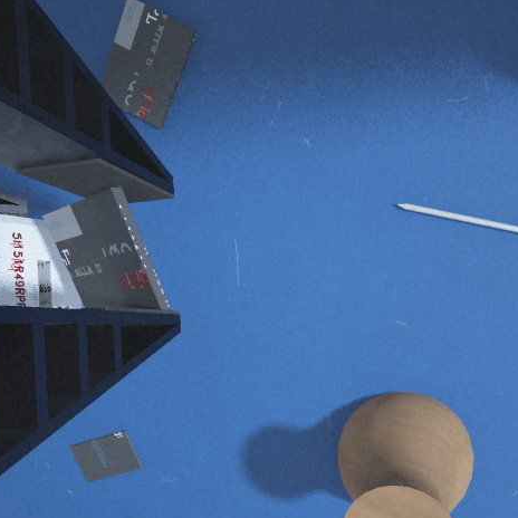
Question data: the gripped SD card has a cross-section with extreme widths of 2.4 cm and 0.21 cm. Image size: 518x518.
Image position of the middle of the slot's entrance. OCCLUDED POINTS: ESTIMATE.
[46, 311]
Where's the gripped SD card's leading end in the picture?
[70, 266]
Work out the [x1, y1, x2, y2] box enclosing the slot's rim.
[37, 259, 55, 363]
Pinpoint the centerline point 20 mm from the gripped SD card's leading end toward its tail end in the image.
[112, 257]
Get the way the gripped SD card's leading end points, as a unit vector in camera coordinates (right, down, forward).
[-0.72, -0.01, 0.69]
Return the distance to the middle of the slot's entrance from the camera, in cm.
14.8 cm
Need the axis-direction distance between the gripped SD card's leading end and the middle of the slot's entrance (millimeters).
14.8
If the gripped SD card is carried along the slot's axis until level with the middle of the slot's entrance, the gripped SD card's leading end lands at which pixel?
[37, 273]
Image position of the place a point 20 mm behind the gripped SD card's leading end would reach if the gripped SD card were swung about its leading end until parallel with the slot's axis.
[124, 256]
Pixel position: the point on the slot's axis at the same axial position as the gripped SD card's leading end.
[80, 307]
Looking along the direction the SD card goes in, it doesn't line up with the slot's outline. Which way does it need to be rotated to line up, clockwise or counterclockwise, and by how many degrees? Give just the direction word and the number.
clockwise 23
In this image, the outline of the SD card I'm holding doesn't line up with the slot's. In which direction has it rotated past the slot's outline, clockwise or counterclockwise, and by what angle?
Counterclockwise, 23°.
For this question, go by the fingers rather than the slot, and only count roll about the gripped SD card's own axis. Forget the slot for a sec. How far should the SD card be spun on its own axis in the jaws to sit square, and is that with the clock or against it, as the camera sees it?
23 degrees with the clock
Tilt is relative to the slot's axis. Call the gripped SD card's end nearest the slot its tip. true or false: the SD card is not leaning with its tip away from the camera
false
